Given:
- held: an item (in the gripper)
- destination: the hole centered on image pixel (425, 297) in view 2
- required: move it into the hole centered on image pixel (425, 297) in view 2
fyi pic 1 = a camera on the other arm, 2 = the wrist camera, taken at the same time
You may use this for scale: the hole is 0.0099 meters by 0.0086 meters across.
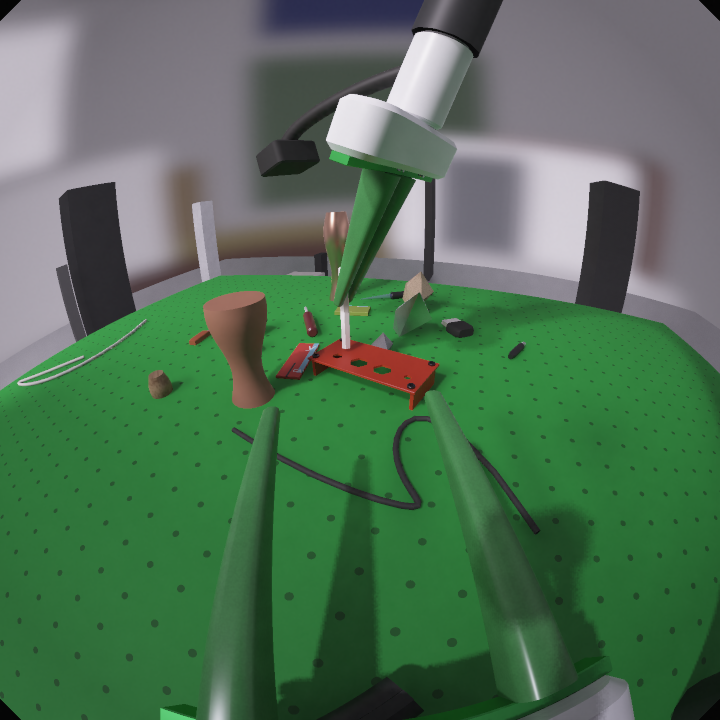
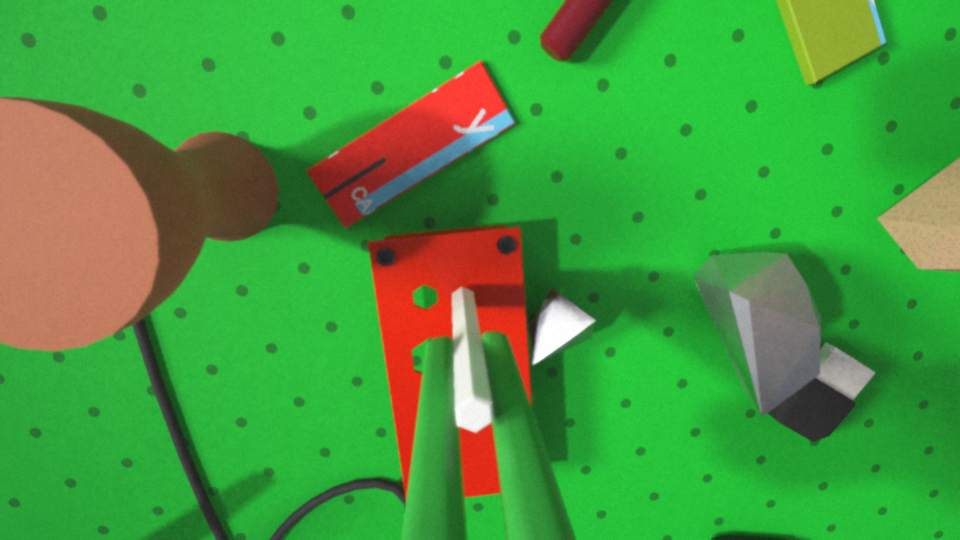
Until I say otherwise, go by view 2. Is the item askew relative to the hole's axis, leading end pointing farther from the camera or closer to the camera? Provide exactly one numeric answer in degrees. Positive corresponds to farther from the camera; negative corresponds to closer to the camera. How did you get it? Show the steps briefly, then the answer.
If it were straight, the item would be seen about 18° from end-on
It's seen about 18° from end-on
Its rear end leans 18 - 18 = 0°
Final answer: 0
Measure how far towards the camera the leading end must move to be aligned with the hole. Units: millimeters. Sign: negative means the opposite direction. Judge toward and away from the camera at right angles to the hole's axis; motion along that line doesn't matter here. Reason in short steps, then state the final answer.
View 2: leading end at [463, 297], hole at [425, 297]
View 1: leading end at [346, 347], hole at [337, 355]
Let g be the gap along the axis, d the offset away from view 2's camera, and s the offset to the right in view 2
s ≈ 13.1 mm
In view 2 it looks -1.6 mm out along the axis: 0.31 g + 0.94 d - 0.11 s = -1.6
In view 1 it looks 7.0 mm out along the axis: 0.89 g - 0.33 d + 0.32 s = 7.0
Solving: g = 2.8 mm, d = -1.1 mm
Final answer: -1.1
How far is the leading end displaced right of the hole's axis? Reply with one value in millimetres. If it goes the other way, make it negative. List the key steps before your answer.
Leading end at [463, 297], hole at [425, 297]
Gap along the axis ≈ 2.8 mm
Pushed straight in, it lands at [462, 295]
Its miss has a component of 37.4 px right
Scale that way ≈ 2.85 px/mm
Offset = 37.4 / 2.85 = 13.1 mm
Final answer: 13.1
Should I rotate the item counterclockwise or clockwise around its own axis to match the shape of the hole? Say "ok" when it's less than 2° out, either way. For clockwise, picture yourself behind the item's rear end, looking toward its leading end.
ok
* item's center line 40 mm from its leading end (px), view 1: [344, 307]
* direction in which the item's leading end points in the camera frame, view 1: [0.02, 0.88, 0.47]
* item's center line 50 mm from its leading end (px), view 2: [469, 360]
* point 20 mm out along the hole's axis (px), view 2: [422, 317]
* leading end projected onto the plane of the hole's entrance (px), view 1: [346, 350]
